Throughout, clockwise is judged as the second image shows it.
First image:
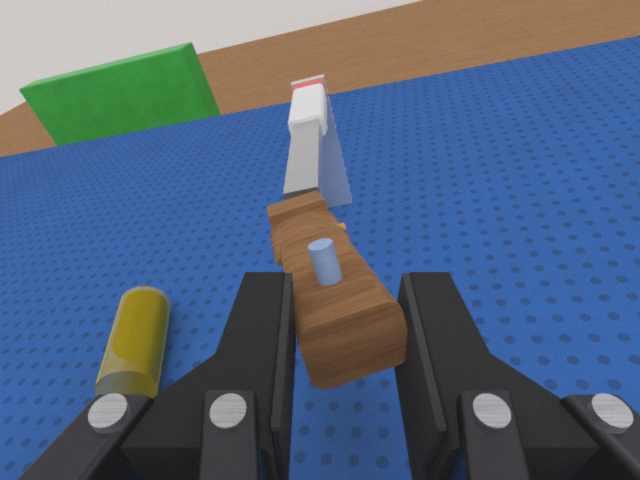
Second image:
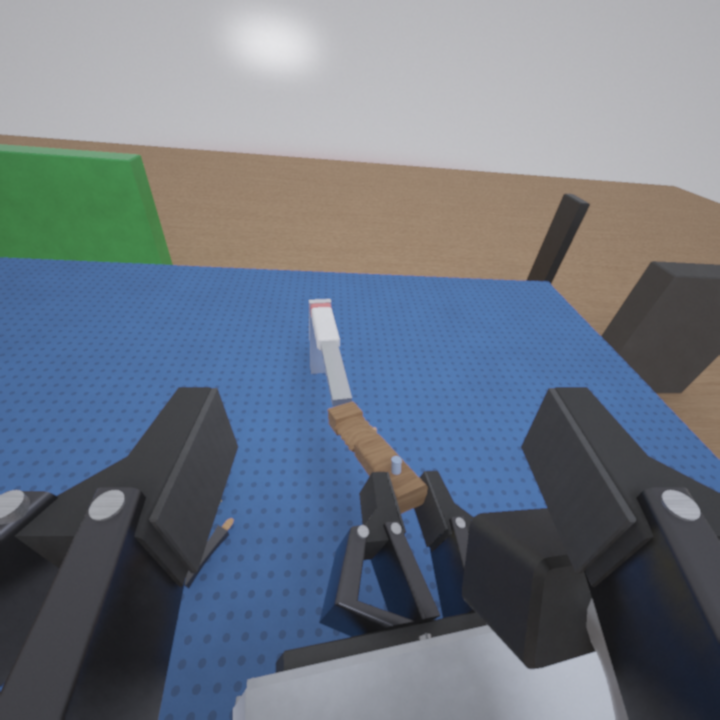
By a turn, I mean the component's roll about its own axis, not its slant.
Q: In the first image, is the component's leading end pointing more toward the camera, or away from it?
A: away
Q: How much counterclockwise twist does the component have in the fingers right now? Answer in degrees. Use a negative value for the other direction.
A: 16
